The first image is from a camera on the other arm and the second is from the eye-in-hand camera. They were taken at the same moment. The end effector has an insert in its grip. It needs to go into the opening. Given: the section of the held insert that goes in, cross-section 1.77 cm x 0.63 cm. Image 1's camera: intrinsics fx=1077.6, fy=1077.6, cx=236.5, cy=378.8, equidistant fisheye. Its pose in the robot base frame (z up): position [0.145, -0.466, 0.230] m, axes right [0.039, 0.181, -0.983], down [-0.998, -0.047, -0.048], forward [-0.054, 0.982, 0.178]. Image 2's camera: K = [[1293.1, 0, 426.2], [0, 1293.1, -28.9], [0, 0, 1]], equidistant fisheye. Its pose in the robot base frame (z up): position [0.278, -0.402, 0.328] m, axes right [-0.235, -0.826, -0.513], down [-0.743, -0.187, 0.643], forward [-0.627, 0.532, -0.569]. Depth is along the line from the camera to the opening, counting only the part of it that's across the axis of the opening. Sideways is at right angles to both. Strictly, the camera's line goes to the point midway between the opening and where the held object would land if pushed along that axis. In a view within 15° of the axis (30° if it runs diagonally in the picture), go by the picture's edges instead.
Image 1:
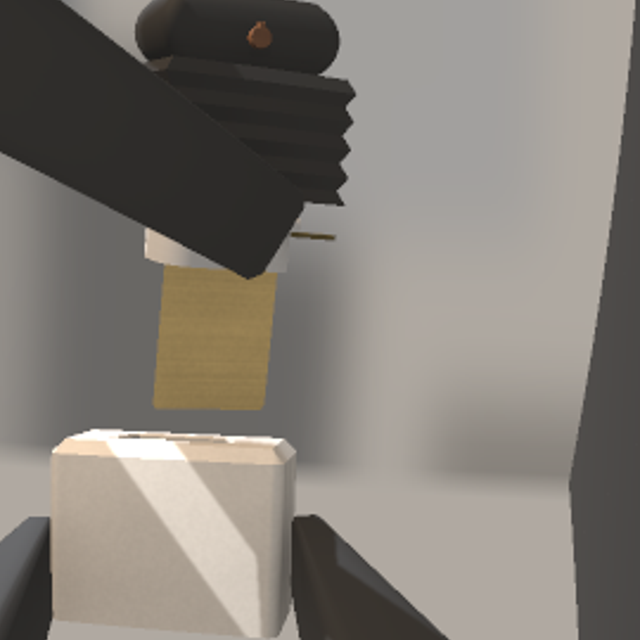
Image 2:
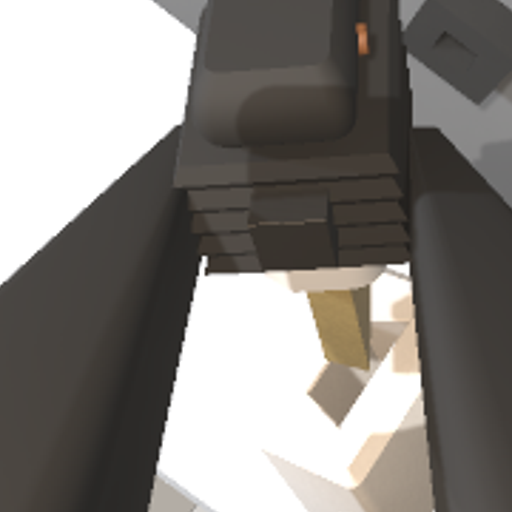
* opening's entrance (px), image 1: (177,437)
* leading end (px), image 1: (201,404)
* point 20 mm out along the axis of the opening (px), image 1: (180,305)
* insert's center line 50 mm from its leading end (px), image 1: (232,71)
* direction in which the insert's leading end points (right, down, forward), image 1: [-0.09, 0.98, 0.18]
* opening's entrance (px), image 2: (353,363)
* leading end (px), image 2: (349,323)
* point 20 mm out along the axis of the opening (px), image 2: (310,285)
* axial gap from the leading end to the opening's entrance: 5 mm
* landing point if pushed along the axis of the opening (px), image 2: (359,342)
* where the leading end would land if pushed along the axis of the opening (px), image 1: (201,438)
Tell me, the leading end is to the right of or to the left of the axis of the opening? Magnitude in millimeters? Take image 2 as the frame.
right, 2 mm
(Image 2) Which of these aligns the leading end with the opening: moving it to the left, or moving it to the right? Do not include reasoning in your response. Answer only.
left
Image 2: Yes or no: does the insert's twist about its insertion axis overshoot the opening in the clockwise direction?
No
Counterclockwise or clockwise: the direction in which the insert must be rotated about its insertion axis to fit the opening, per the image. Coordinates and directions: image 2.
clockwise
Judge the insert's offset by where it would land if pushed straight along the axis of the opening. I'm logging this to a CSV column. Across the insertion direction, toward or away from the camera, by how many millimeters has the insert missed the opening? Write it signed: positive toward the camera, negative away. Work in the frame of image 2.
-3
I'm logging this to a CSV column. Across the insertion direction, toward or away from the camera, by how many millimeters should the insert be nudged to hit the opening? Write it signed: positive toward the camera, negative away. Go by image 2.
3
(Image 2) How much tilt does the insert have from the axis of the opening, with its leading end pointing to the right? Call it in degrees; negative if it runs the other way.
-8
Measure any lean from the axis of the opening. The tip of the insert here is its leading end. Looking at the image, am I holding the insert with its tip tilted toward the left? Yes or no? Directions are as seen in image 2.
Yes
